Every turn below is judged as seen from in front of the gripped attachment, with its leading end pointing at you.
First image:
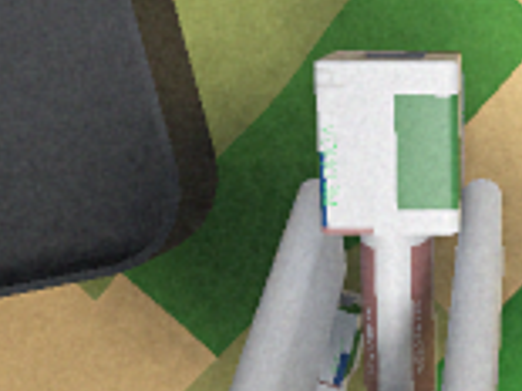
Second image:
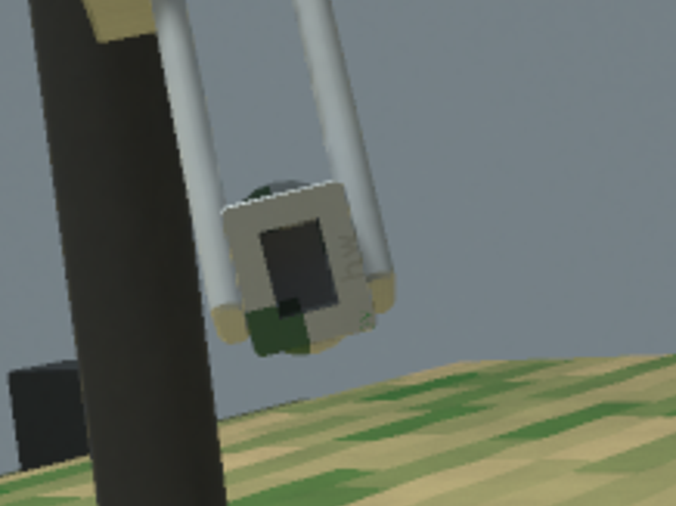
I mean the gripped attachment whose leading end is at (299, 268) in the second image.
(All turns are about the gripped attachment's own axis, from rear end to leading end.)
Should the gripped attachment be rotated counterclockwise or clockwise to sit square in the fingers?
clockwise
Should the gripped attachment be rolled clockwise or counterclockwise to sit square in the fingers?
clockwise
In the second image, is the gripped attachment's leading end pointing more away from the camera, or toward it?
toward
